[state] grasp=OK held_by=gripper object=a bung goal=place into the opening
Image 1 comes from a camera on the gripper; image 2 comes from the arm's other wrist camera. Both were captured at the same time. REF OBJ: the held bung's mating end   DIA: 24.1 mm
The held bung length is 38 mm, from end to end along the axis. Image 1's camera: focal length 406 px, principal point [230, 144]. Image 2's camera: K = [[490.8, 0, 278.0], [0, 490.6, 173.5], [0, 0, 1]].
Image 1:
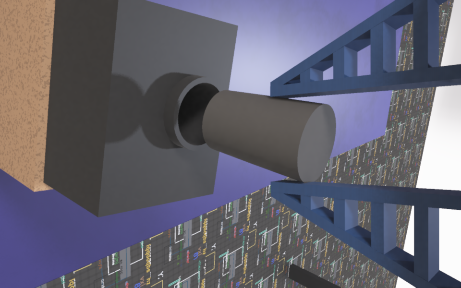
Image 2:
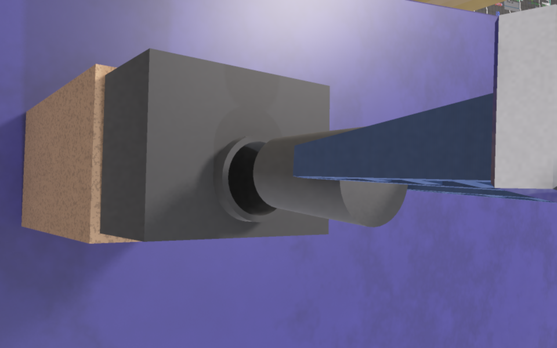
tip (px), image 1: [222, 120]
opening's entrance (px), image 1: [202, 114]
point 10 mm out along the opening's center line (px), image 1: [221, 119]
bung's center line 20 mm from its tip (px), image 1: [268, 131]
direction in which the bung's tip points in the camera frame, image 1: [-0.78, -0.23, 0.58]
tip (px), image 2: [282, 172]
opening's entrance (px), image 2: [259, 178]
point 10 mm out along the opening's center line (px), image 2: [278, 177]
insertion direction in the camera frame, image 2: [-0.61, 0.04, 0.79]
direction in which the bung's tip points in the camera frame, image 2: [-0.61, -0.03, 0.80]
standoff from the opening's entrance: 12.1 mm
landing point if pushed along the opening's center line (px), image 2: [260, 174]
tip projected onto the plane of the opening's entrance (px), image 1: [199, 114]
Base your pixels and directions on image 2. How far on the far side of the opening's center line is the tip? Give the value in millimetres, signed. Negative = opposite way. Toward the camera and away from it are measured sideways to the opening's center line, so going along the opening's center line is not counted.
0.3
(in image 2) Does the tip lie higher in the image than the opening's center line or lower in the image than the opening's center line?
higher
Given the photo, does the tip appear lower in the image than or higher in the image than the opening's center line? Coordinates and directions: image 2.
higher
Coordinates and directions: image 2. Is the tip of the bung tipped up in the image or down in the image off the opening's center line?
up
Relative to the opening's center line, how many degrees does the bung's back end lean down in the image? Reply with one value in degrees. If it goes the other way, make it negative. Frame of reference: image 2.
3.6
